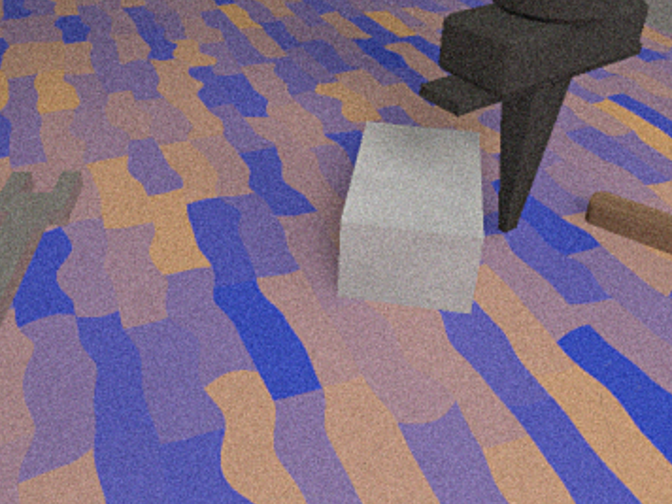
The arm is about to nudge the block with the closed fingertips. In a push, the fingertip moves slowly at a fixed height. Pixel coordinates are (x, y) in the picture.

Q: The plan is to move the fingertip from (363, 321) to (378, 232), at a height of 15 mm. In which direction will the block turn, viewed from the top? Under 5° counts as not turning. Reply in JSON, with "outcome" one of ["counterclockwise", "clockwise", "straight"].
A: {"outcome": "clockwise"}
